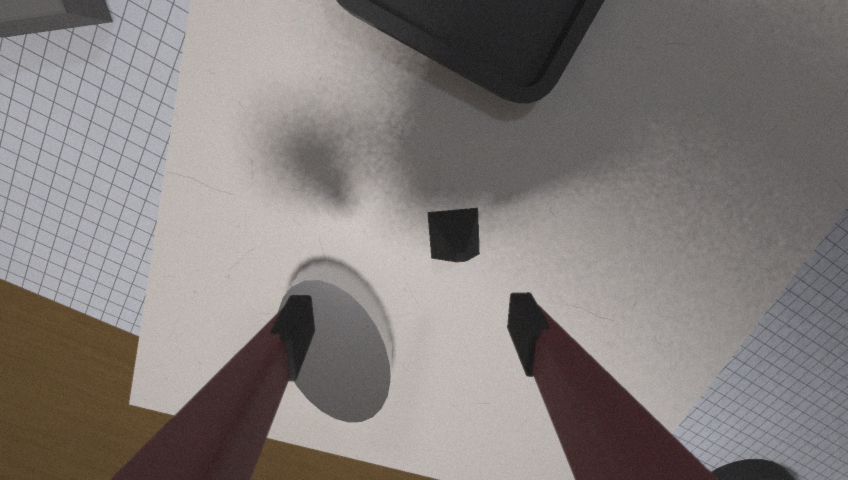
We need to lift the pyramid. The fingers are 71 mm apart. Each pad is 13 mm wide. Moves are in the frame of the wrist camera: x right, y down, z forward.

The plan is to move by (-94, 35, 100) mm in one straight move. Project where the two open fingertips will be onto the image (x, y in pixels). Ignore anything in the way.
(205, 341) and (322, 339)

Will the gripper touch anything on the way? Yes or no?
Yes
